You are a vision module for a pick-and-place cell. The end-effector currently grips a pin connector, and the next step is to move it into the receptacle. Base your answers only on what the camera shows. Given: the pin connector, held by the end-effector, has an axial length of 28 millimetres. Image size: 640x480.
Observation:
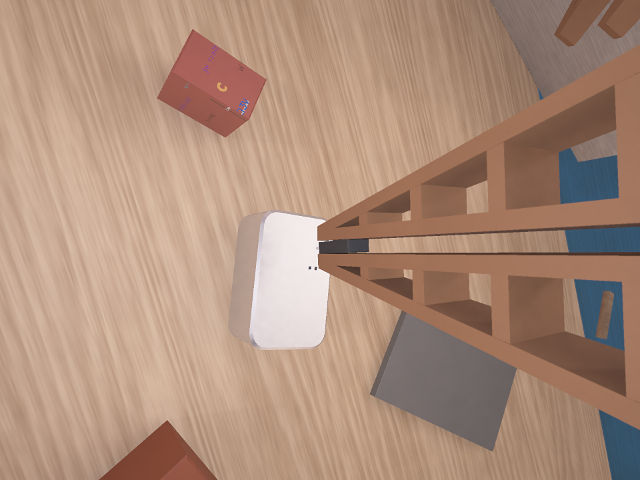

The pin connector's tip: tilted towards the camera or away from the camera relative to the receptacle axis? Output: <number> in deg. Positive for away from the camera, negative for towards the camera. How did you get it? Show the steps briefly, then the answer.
Tip at (320, 248)
20 mm back along its center line: (346, 246)
If it were straight, that would be at (357, 247)
The difference has a component of 11.0 px towards the camera
At about 2.95 px/mm, that's 11.0 / 2.95 = 3.7 mm
Its rear end leans asin(3.7 / 20) = 11° that way, so its tip points away from the camera
Final answer: 11
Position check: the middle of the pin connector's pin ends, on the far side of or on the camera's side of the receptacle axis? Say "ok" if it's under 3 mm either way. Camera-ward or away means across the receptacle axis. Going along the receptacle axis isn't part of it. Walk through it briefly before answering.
Tip at (320, 248), receptacle at (313, 268)
Gap along the axis ≈ 19.0 mm
Pushed straight in, it lands at (293, 248)
Its miss has a component of 19.9 px towards the camera
Scale that way ≈ 2.4 px/mm
Offset = 19.9 / 2.4 = 8.3 mm
Final answer: Camera's side
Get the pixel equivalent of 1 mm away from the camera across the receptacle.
2.3
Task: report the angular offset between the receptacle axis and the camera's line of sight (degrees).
30°
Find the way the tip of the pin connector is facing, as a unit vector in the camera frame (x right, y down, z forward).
[-0.35, 0.04, 0.94]
